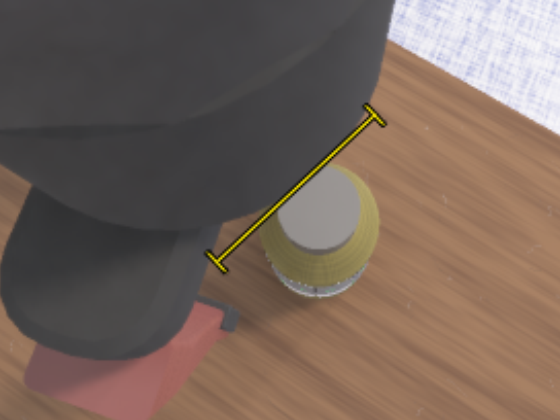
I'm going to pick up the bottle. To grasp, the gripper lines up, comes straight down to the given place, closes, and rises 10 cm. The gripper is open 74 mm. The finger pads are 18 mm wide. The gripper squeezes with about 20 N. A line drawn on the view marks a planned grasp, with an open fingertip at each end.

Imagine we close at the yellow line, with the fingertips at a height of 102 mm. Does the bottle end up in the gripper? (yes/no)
yes
